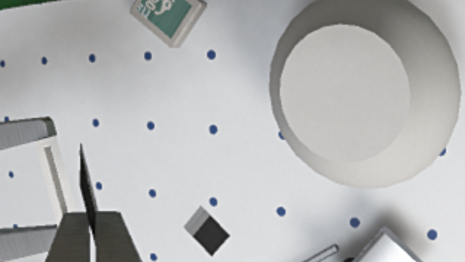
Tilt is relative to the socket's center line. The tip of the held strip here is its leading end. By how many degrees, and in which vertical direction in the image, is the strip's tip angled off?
19° up
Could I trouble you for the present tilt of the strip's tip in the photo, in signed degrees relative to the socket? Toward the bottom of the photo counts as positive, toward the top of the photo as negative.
-19°
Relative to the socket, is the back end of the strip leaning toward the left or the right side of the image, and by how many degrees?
Toward the left side, 4 degrees
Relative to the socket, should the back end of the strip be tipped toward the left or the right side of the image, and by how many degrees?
Toward the right side, 4 degrees
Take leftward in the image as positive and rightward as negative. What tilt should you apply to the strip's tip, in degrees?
4°
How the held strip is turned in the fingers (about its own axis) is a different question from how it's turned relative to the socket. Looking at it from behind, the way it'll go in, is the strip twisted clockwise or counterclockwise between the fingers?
counterclockwise
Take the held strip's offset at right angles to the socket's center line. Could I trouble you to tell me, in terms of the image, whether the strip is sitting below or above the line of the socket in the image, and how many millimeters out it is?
Above, 2 mm
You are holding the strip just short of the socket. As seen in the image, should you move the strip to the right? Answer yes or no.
No
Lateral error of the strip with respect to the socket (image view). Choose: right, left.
Right
